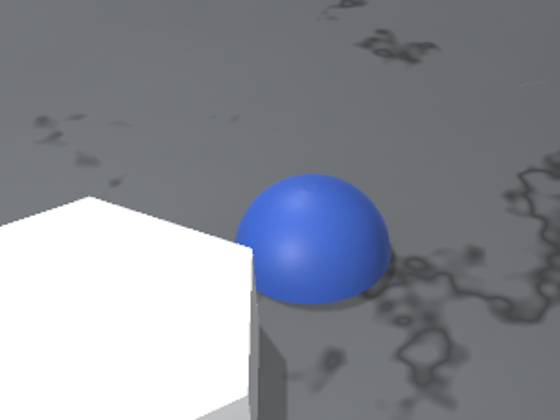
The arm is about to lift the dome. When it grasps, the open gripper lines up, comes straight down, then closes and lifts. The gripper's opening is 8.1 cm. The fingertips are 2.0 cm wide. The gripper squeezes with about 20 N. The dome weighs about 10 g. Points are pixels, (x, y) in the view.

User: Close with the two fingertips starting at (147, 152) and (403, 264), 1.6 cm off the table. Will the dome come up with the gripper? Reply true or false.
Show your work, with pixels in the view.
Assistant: Way in: clear.
The fingers overlap it by 0.4 cm from their tips.
They meet a corner or a slope.
That's too steep for friction to hold.
Answer: false
